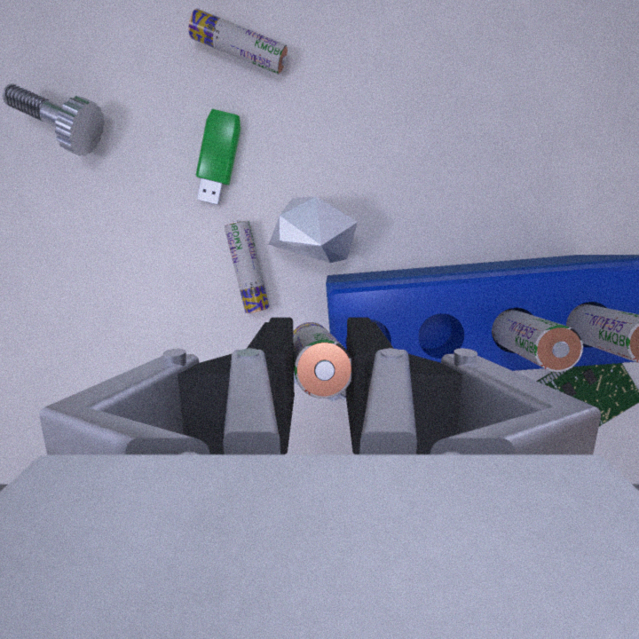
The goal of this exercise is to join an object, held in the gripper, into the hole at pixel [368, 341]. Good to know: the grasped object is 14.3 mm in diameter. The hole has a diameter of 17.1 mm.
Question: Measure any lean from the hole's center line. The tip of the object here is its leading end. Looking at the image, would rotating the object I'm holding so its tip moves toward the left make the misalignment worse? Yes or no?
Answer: Yes
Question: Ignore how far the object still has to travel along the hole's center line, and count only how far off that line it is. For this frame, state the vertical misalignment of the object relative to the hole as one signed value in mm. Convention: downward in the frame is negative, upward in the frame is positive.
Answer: +2.0 mm
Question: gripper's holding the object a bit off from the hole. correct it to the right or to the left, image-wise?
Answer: to the right
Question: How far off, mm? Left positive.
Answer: 21.4 mm
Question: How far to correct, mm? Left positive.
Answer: -21.4 mm
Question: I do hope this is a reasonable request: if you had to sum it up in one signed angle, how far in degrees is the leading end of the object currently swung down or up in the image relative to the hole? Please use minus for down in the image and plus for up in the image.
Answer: -4°
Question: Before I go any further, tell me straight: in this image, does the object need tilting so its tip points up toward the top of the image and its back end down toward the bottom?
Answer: Yes
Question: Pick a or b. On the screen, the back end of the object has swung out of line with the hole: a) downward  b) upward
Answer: b
